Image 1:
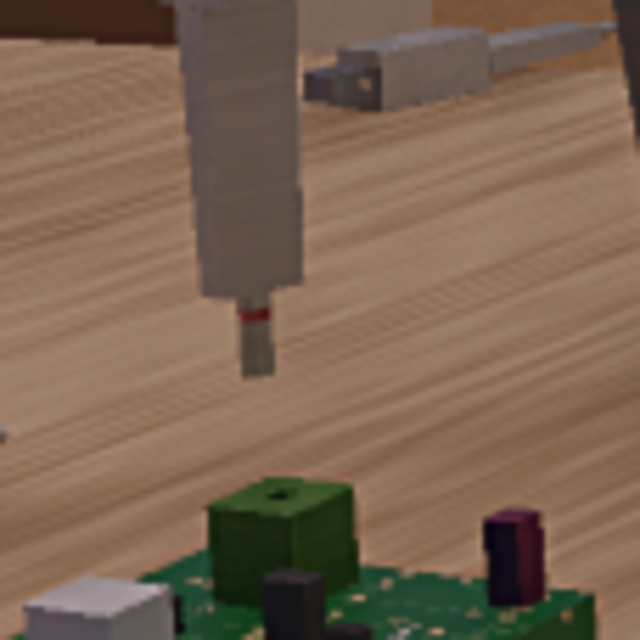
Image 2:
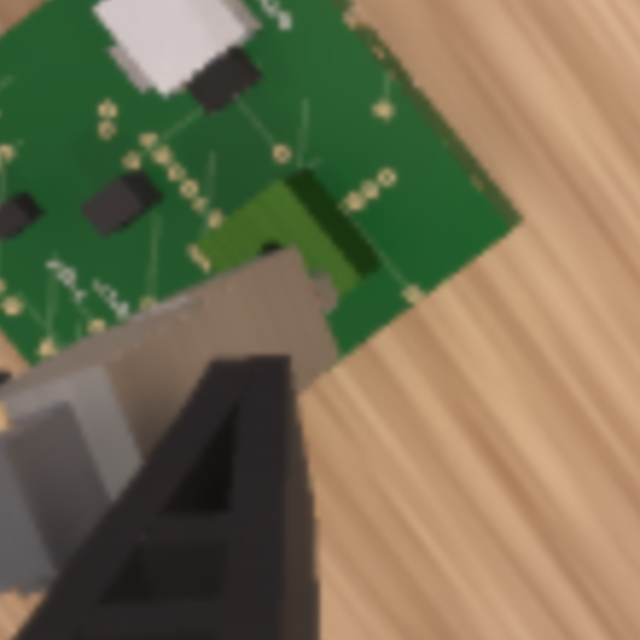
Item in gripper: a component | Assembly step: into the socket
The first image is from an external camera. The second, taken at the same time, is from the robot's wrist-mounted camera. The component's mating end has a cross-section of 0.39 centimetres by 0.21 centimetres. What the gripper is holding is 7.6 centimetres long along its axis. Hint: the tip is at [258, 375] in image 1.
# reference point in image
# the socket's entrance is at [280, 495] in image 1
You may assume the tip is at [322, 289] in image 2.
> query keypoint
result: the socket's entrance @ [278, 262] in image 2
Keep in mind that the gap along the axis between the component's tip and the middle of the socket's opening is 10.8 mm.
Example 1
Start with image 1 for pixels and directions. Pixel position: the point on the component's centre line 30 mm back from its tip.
[240, 87]

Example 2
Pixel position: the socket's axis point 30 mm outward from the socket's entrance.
[261, 202]

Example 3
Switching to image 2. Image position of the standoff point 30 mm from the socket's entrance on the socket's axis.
[179, 321]

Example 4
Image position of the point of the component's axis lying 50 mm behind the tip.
[139, 417]

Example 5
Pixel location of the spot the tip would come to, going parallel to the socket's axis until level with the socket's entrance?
[350, 269]

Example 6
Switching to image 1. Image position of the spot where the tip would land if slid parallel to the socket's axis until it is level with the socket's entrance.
[265, 479]

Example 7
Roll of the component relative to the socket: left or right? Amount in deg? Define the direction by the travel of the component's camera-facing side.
Can't tell exactly from this view: somewhere between 39° left and 5° left. I'd look again from closer, or from another side.

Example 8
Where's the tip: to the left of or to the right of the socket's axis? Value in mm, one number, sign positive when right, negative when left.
-1.5

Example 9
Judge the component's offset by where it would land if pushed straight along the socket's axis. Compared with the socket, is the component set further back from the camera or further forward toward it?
Further back

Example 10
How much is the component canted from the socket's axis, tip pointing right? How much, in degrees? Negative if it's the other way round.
0

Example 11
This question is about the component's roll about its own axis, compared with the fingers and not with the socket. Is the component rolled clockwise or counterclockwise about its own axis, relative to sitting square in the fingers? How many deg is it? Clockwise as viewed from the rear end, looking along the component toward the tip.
Can't tell exactly from this view: probably between 11° counterclockwise and 45° counterclockwise. A closer look or another angle would help.
